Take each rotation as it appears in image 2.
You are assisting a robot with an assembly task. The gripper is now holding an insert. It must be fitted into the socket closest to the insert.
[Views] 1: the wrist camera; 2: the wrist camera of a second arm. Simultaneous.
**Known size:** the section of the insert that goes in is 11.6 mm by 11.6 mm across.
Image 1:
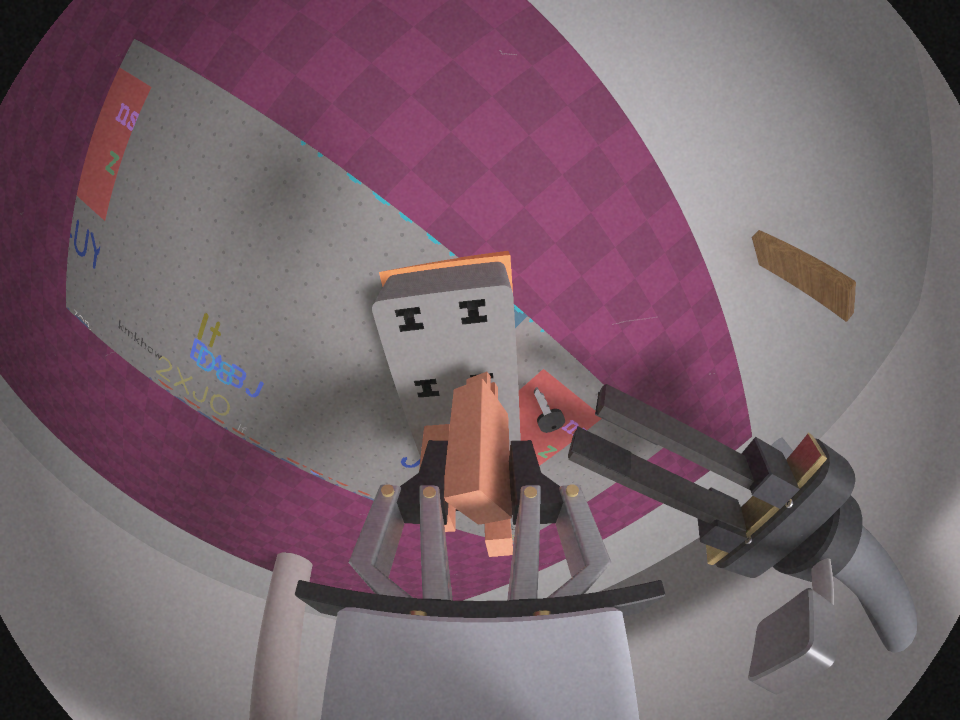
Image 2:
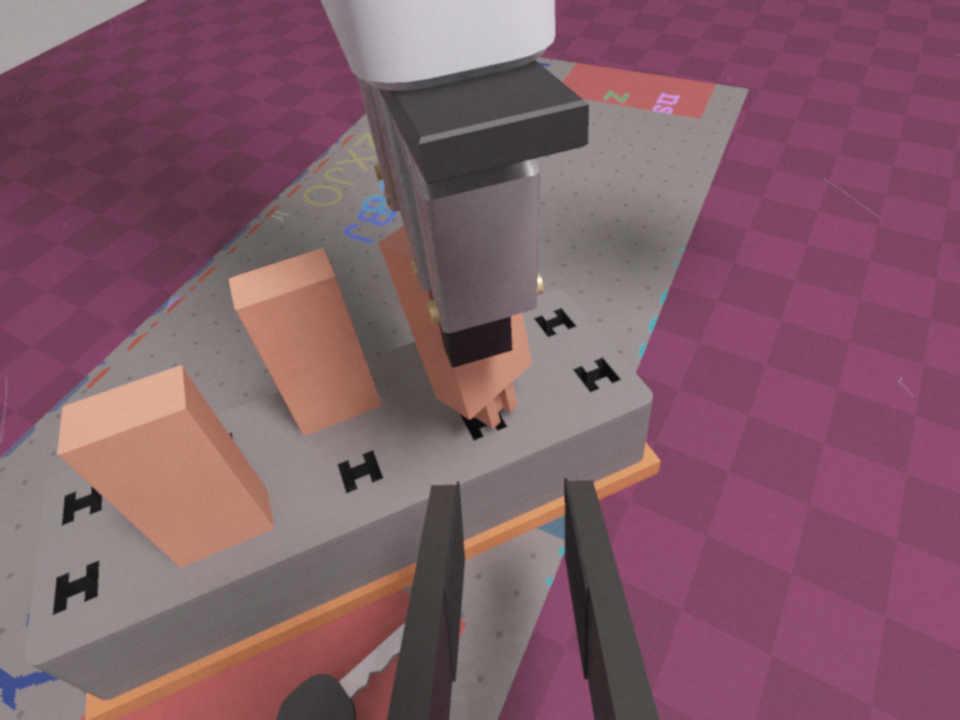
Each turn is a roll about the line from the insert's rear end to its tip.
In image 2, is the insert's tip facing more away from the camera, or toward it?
away
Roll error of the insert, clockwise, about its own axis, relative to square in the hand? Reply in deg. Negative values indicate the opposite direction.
-28
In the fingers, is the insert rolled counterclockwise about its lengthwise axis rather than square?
yes
